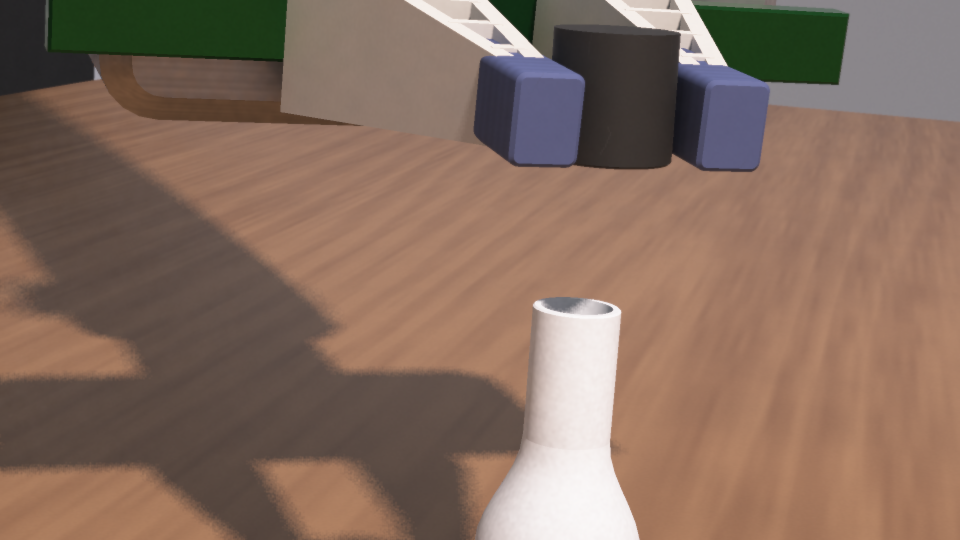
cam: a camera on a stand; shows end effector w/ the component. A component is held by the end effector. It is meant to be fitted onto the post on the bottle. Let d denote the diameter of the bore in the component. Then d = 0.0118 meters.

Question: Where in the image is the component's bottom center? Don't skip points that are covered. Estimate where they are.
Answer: x=608, y=160
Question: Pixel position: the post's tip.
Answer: x=577, y=306
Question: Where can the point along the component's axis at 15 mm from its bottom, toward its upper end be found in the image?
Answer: x=616, y=34
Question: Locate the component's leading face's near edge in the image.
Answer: x=608, y=169
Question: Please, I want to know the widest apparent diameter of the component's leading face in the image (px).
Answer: 125 px
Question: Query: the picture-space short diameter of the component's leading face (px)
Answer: 17 px
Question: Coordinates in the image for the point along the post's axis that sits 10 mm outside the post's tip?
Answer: x=583, y=227
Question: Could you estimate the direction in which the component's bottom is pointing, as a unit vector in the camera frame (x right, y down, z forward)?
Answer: [-0.05, 0.98, 0.20]
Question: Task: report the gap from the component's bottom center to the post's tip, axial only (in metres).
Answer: 0.019 m
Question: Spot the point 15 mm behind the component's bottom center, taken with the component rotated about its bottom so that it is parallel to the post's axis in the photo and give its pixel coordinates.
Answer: x=619, y=34
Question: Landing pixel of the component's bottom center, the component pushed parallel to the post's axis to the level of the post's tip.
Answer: x=595, y=316
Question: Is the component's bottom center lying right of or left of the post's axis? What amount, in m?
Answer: Right, 0.002 m
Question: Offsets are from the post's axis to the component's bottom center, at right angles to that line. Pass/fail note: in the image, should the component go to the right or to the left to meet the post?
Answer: To the left
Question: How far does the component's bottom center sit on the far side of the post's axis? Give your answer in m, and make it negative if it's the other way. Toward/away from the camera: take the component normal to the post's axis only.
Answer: -0.005
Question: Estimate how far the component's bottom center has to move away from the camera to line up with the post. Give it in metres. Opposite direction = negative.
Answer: 0.005
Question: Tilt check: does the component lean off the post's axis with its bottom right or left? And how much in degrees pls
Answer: Right, 1 degree
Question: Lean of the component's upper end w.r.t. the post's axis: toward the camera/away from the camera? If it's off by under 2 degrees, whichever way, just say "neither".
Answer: neither
